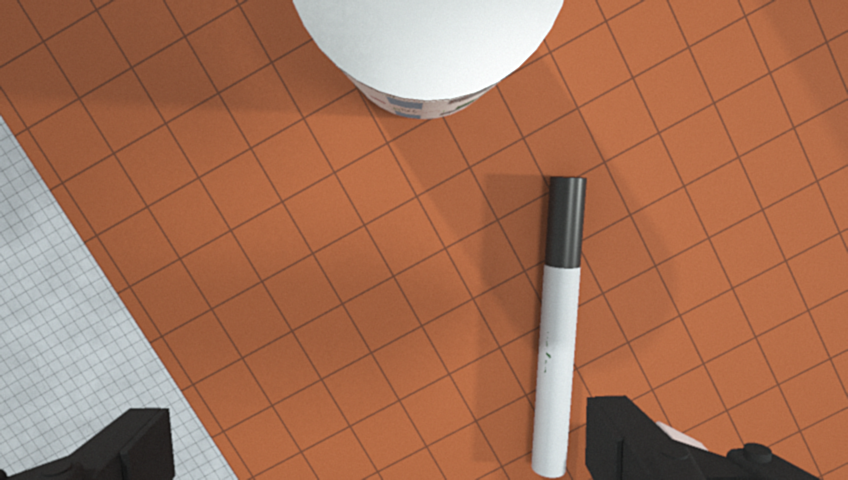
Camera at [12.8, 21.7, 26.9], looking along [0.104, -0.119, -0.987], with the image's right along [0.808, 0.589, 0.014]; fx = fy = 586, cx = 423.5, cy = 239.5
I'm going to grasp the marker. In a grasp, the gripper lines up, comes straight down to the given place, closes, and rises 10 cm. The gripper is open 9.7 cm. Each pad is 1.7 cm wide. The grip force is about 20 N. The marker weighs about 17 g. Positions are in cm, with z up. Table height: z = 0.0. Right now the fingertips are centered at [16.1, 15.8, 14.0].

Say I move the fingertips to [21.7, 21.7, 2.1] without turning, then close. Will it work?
No

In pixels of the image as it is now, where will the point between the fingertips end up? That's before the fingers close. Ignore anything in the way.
[580, 267]

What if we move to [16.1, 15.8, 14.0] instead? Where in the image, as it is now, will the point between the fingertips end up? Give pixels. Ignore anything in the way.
[380, 435]

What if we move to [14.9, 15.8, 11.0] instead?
[351, 361]

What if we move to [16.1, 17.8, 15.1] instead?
[432, 388]

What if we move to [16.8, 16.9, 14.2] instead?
[434, 418]

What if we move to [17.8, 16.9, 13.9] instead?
[464, 436]

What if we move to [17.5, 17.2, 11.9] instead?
[459, 385]
